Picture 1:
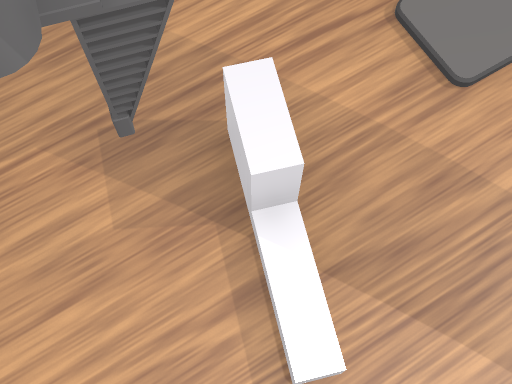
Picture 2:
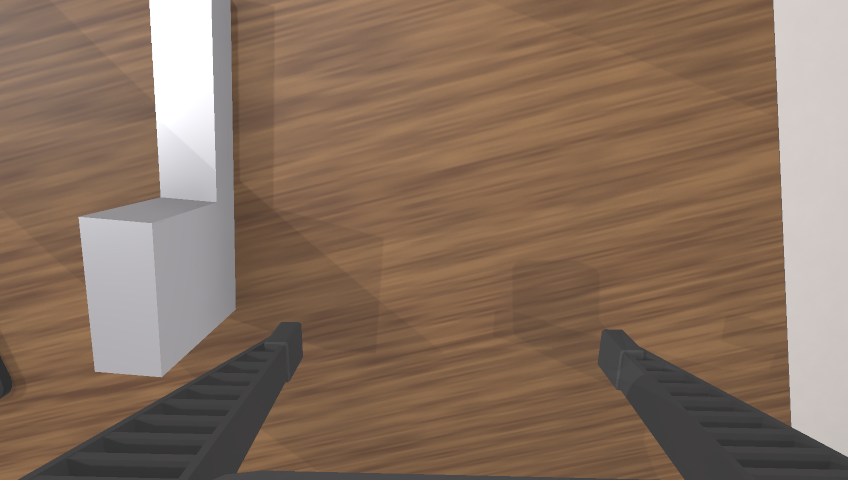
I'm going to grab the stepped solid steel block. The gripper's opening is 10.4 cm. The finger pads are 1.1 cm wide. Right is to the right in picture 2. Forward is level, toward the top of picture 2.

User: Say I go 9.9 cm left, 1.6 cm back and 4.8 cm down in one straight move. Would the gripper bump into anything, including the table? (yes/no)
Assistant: yes
